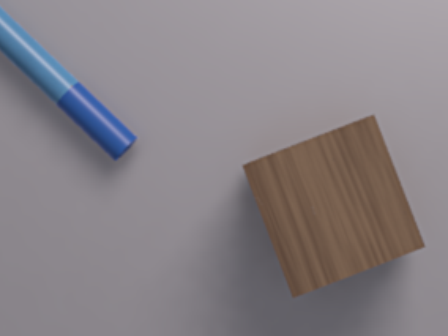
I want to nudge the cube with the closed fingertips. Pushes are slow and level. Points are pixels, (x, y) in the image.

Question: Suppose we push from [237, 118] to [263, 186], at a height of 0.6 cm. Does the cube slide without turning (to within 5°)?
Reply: No
